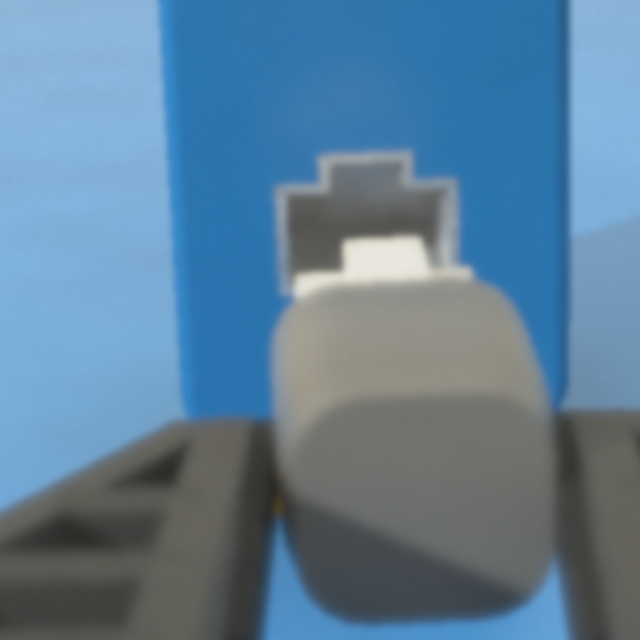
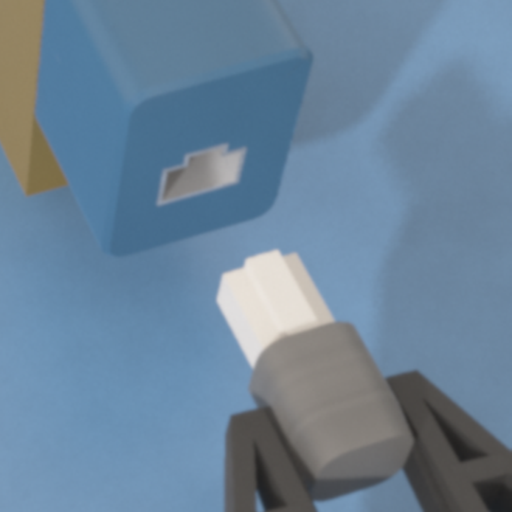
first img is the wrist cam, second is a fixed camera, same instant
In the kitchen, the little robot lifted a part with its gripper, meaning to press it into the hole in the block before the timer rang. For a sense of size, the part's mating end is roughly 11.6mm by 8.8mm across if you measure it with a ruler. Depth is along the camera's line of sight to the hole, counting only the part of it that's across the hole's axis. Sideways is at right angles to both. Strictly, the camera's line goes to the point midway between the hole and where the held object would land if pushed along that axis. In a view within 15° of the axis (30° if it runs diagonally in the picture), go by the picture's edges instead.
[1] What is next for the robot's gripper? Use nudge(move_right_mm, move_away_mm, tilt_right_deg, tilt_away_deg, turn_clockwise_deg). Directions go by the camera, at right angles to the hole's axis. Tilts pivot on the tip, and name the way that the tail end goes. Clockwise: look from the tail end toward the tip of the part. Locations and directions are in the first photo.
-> nudge(0.0, 0.0, 0, 0, 0)

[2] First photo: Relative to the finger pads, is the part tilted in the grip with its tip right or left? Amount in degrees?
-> left, 4°
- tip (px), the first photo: (384,317)
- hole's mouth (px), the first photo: (368,237)
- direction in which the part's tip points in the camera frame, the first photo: [-0.05, -0.36, 0.93]
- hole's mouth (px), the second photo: (201,176)
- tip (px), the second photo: (255,275)
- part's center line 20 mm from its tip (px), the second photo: (315,384)
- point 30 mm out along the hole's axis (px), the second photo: (285,331)
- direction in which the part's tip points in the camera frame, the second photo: [-0.33, -0.80, 0.50]
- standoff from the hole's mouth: 19.5 mm
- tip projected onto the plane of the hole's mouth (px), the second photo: (201,176)
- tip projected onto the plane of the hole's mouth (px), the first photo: (368,237)

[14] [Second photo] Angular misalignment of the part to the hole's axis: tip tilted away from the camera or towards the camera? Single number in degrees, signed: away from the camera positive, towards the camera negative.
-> 0
